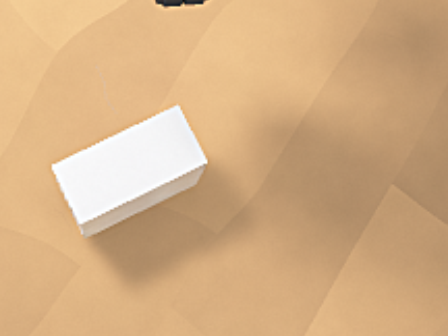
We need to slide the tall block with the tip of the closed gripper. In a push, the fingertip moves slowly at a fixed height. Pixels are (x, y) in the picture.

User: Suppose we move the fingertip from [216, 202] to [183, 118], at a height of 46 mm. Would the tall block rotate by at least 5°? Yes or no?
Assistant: Yes
